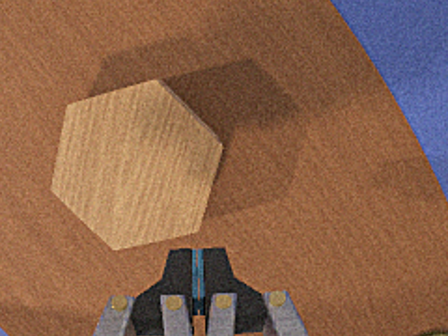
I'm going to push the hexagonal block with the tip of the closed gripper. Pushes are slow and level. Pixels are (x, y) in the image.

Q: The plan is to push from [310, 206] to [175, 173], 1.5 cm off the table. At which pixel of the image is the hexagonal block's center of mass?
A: [137, 163]

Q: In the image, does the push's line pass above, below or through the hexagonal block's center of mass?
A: Through it

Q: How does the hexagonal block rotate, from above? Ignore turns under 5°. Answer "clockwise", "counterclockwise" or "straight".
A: straight
